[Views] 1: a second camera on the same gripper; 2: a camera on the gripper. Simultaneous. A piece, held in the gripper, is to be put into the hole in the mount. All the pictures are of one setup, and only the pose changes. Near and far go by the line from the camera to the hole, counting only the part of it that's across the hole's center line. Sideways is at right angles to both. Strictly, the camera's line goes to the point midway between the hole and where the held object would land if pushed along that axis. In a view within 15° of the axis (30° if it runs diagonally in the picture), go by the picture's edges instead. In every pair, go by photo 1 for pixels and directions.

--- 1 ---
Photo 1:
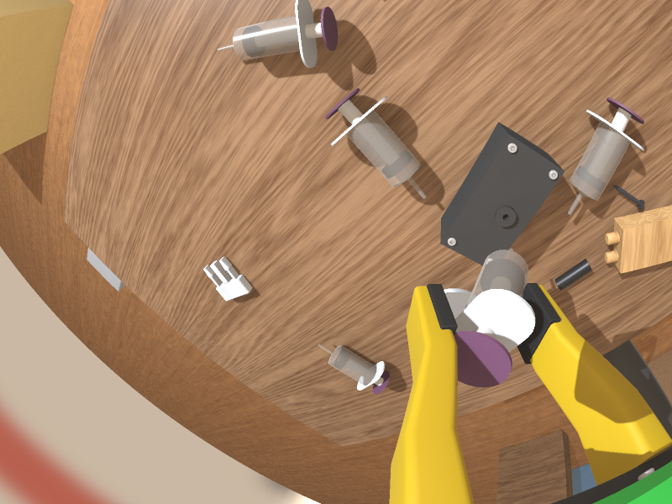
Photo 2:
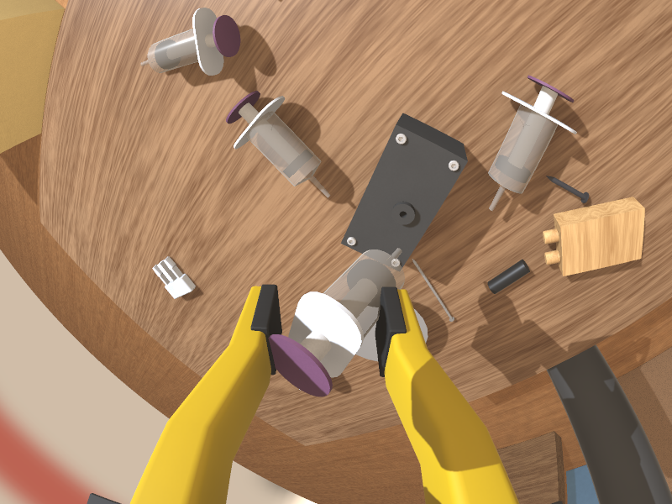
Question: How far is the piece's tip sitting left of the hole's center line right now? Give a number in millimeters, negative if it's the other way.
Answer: 2.5

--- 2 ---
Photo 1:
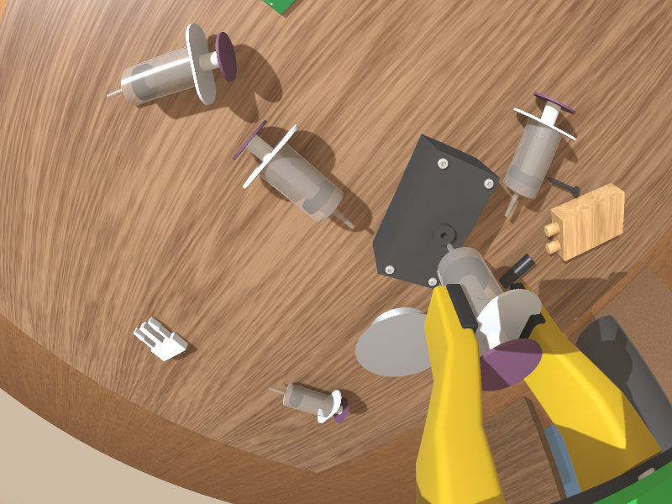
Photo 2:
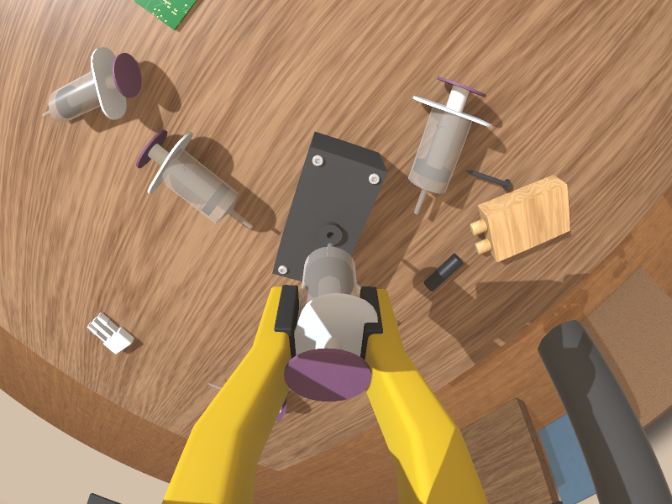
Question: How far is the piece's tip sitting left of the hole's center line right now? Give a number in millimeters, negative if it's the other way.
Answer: 0.0

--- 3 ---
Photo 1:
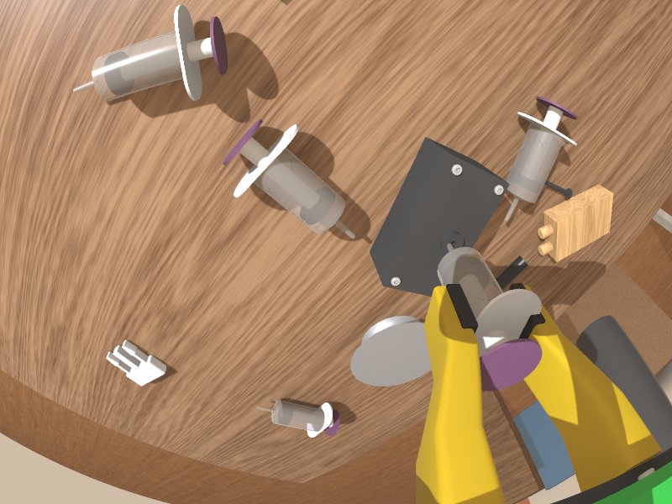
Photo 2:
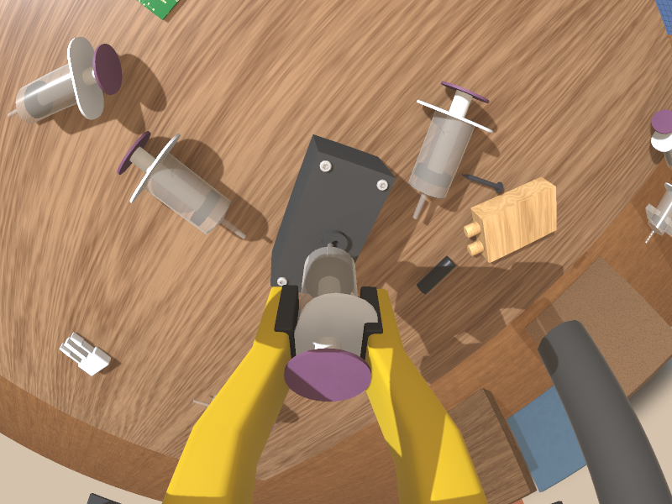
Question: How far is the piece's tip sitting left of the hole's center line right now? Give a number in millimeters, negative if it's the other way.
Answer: 2.2

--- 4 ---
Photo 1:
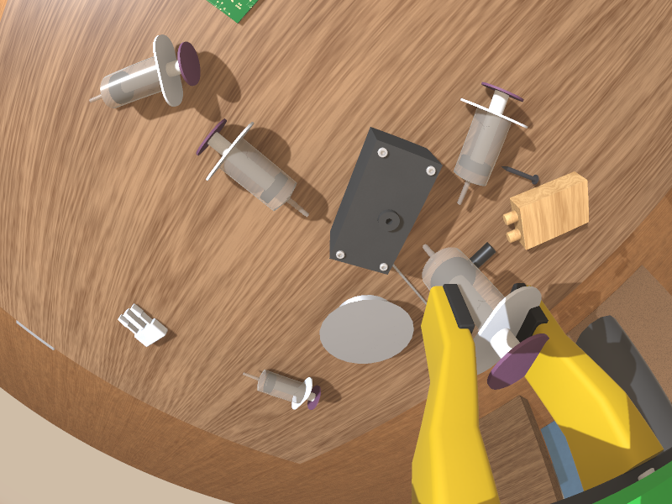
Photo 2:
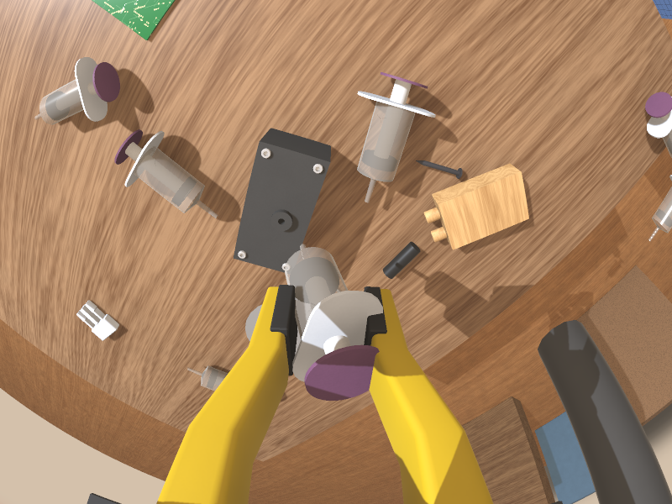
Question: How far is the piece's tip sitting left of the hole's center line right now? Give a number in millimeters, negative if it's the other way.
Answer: -14.3

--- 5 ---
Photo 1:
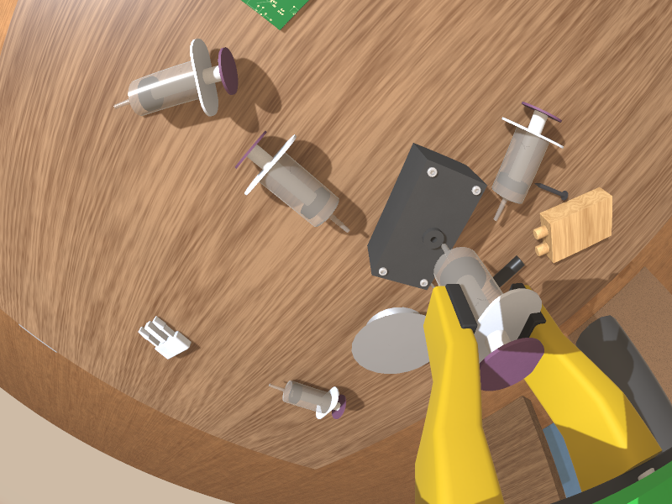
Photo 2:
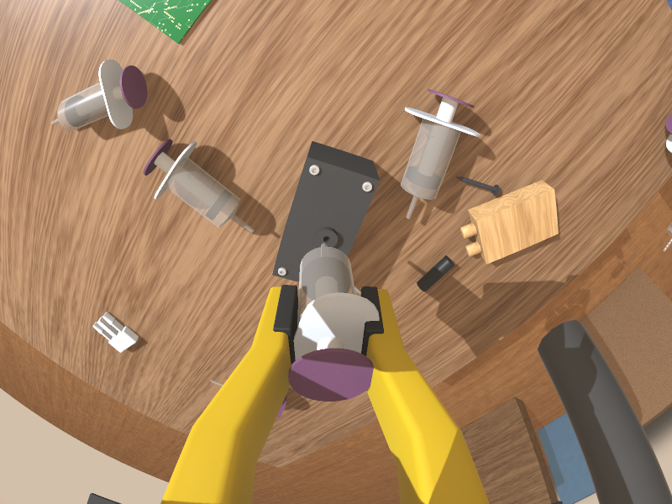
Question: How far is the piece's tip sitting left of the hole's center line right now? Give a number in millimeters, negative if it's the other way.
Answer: -3.6
